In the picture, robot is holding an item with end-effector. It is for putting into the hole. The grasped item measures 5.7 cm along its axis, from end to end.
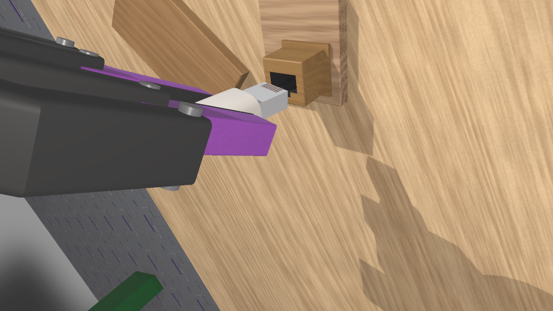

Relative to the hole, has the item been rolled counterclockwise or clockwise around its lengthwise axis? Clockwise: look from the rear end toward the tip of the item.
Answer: clockwise
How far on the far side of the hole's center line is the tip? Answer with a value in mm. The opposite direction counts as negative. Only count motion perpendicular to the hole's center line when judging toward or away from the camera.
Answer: -3.6
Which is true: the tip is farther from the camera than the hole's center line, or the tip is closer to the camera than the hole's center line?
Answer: closer
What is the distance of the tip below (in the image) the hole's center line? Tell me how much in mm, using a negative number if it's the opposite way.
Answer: +2.4
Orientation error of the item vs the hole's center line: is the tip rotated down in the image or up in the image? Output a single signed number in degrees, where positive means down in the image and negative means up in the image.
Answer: +6
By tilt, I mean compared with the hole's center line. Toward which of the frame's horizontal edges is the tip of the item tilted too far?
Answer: Toward the bottom edge
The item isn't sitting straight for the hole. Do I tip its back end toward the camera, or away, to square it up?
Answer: Toward
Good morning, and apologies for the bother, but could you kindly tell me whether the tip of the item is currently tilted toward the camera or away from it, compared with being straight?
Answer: Toward
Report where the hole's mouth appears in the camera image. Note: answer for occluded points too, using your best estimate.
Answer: [283, 82]
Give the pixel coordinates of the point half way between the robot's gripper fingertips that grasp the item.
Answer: [229, 119]
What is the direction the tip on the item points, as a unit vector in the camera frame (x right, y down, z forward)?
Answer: [0.69, -0.41, 0.60]
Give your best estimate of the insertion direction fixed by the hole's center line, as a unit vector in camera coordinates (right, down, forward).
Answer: [0.59, -0.49, 0.64]
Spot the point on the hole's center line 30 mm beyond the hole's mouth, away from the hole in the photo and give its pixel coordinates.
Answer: [231, 114]
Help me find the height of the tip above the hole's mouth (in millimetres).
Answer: 10.5
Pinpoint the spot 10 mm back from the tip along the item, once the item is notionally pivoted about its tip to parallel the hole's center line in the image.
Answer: [259, 105]
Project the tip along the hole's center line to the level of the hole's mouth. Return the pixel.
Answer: [292, 84]
